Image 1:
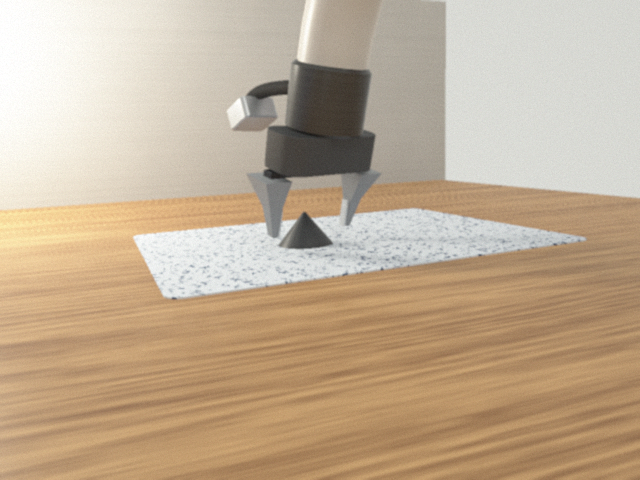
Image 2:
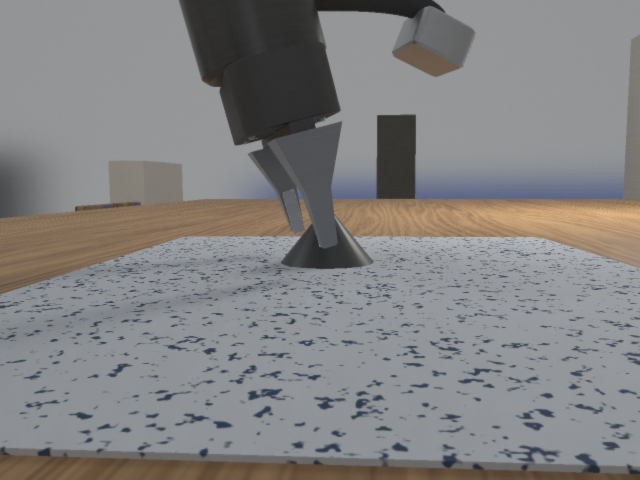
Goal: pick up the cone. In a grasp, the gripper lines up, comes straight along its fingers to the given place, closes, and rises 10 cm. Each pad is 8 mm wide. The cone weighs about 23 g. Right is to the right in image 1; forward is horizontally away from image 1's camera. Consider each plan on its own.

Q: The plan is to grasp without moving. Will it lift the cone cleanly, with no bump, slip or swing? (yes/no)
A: no

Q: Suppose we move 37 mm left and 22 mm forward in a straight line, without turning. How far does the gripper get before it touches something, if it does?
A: All the way

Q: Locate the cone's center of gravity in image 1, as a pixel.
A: (305, 235)

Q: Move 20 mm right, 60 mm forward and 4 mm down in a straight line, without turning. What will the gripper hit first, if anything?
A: The cone

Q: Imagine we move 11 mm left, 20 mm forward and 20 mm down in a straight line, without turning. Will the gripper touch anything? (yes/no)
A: yes
